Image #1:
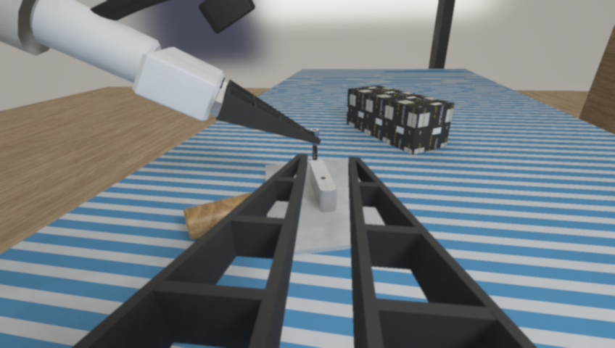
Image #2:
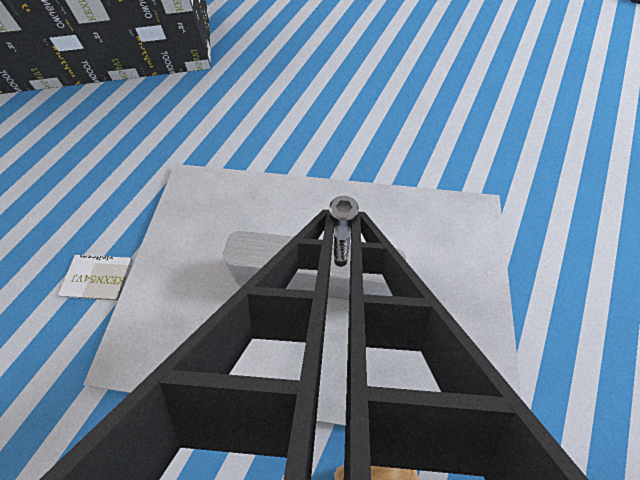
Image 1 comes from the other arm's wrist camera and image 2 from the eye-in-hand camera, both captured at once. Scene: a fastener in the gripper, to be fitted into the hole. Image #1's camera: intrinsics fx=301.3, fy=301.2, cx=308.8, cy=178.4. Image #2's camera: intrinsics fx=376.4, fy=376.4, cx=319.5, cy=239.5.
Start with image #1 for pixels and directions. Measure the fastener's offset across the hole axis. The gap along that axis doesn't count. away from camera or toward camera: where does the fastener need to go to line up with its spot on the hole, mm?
away from camera, 2 mm
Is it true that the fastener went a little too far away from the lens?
No
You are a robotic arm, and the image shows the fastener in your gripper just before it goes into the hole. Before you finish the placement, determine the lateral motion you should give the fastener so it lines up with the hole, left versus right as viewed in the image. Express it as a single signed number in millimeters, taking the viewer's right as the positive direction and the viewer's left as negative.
+9 mm
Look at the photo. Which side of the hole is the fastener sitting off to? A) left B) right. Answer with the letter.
A
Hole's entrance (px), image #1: (323,178)
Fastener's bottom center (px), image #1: (315,159)
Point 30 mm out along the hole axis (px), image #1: (323,153)
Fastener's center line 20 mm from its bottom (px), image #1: (314,141)
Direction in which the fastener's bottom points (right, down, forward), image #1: [0.02, 0.89, 0.45]
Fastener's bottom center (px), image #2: (341,254)
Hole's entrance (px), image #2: (340,260)
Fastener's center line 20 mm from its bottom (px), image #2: (342,228)
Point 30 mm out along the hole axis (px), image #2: (342,226)
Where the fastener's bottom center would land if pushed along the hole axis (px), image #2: (339,278)
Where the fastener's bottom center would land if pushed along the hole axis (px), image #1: (315,178)
